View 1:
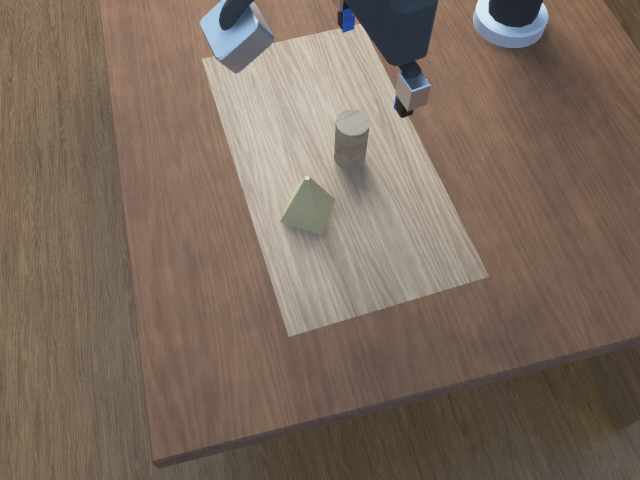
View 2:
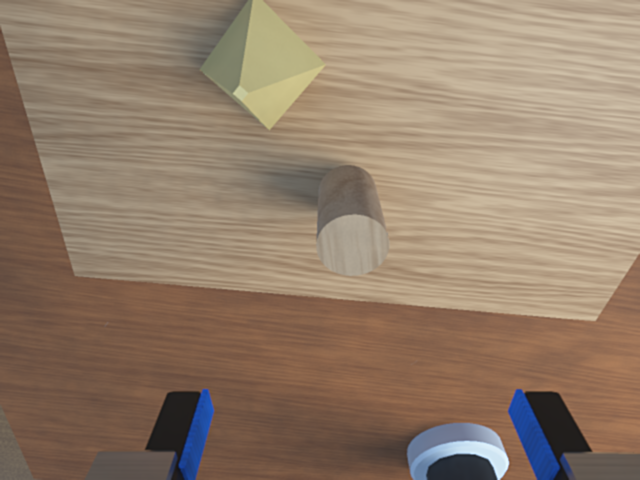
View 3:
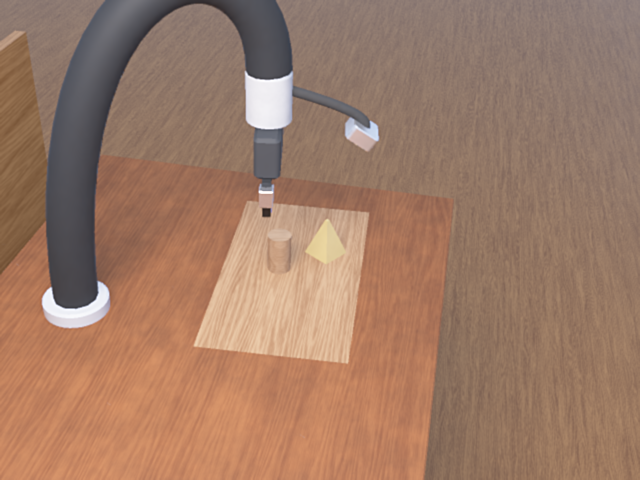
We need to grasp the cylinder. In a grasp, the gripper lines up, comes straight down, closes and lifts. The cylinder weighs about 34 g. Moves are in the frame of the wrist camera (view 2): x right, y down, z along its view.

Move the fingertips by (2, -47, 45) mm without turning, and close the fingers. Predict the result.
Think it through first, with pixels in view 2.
Open fingertips: (242, 258) and (466, 257)
Their height above the table: 67 mm
Way in: clear.
Between the pads: nothing. They close 8 mm short of it.
Answer: The fingers miss it, and close on air.
